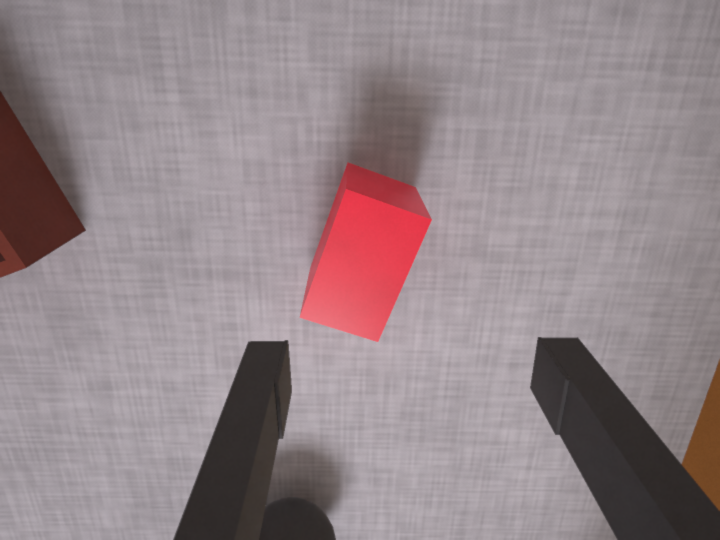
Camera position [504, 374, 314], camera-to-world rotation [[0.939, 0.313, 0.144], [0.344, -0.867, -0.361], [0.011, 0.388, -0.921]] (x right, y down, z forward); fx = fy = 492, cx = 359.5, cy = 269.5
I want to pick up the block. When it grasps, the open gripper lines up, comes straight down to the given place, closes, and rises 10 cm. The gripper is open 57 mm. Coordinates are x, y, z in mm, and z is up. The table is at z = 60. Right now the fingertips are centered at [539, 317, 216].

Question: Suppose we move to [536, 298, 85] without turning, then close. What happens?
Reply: It's held firmly, and lifts cleanly.
